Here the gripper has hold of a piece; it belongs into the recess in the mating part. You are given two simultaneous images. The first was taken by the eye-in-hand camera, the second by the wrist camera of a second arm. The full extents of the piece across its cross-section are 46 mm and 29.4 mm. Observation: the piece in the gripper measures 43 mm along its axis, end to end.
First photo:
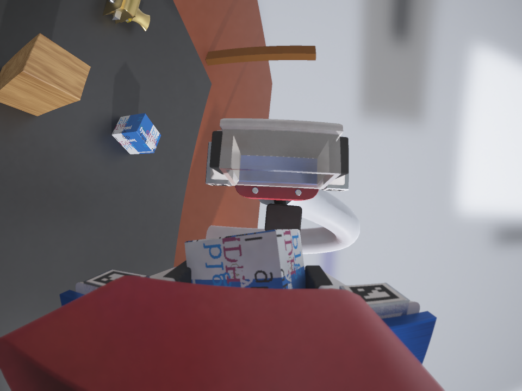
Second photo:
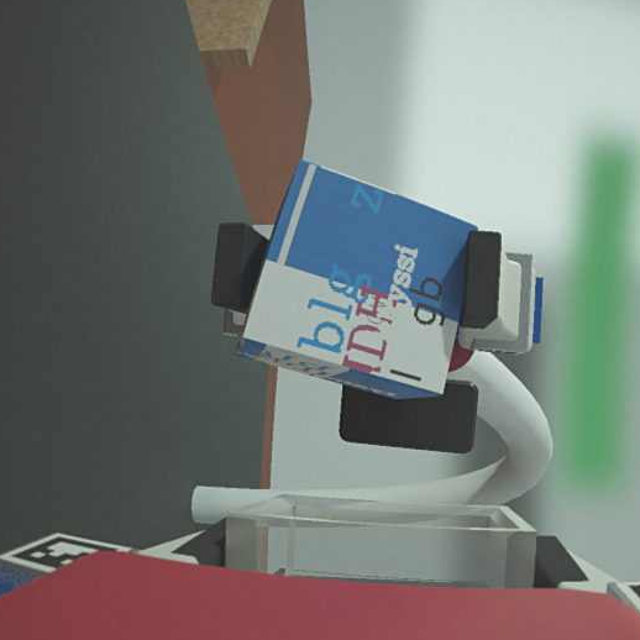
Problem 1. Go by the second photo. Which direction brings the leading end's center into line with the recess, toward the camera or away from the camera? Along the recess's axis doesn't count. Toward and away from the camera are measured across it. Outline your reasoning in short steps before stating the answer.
The second photo: leading end at [330, 374], recess at [386, 511]
The first photo: leading end at [242, 235], recess at [279, 179]
Let g be the gap along the axis, d the offset away from the second photo's camera, and s the offset to the right in the second photo
s ≈ -14.0 mm
In the second photo it looks 31.6 mm out along the axis: 0.99 g + 0.13 d + 0.01 s = 31.6
In the first photo it looks 26.4 mm out along the axis: 0.98 g - 0.22 d - 0.02 s = 26.4
Solving: g = 30.1 mm, d = 15.2 mm
Answer: Toward
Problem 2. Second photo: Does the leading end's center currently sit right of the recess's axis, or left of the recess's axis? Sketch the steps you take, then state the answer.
Leading end at [330, 374], recess at [386, 511]
Gap along the axis ≈ 30.0 mm
Pushed straight in, it lands at [324, 500]
Its miss has a component of 62.9 px left
Scale that way ≈ 4.48 px/mm
Offset = 62.9 / 4.48 = 14.0 mm
Answer: Left
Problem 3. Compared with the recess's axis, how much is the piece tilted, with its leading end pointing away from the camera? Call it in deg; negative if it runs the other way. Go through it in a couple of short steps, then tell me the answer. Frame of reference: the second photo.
If it were straight, the piece would be seen about 97° from end-on
It's seen about 97° from end-on
Its back end leans 97 - 97 = 0°
Answer: 0
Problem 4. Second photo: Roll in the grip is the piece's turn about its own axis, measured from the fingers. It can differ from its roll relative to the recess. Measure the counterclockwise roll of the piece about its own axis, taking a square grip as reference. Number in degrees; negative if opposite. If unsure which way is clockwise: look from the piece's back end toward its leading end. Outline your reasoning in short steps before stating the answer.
Across its leading end, its midline runs from [240, 349] to [415, 397]
Square in the fingers, that would run from [246, 355] to [422, 394]
So it's rolled about 24° counterclockwise
Answer: 24
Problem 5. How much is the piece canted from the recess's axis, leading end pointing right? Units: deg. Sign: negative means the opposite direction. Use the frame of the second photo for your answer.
-10
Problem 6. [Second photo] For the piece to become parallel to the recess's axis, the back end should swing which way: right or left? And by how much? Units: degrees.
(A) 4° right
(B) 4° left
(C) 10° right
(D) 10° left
D
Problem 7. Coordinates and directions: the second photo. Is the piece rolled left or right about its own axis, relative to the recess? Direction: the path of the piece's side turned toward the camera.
Right
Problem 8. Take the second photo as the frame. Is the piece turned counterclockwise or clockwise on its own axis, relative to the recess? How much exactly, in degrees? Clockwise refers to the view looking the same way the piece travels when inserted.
Counterclockwise, 24°
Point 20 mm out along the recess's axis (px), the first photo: [277, 217]
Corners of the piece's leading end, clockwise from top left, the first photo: [186, 241], [274, 229], [297, 229], [221, 239]
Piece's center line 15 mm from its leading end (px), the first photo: [246, 267]
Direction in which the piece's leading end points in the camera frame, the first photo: [-0.12, -0.98, 0.18]
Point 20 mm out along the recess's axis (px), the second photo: [391, 416]
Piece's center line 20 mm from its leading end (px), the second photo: [351, 296]
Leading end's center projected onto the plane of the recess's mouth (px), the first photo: [246, 172]
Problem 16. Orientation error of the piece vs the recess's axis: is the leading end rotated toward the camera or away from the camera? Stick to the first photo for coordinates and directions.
Away
